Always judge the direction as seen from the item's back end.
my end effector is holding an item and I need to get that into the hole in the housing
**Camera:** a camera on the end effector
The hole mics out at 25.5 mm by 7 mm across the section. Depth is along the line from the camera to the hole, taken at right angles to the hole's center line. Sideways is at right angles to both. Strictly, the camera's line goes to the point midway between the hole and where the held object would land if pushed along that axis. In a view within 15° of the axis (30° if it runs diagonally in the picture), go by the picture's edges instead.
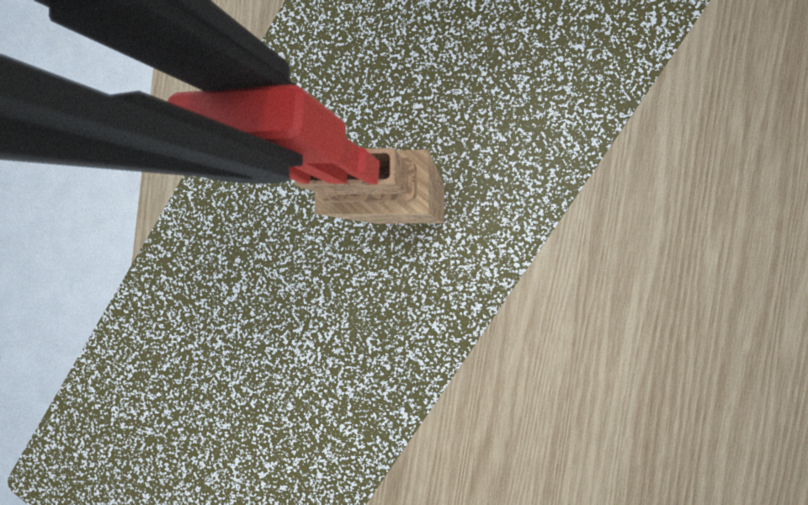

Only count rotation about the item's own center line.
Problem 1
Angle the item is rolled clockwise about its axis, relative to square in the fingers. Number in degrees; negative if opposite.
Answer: 3
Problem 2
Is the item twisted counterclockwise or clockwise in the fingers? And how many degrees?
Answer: 3 degrees clockwise
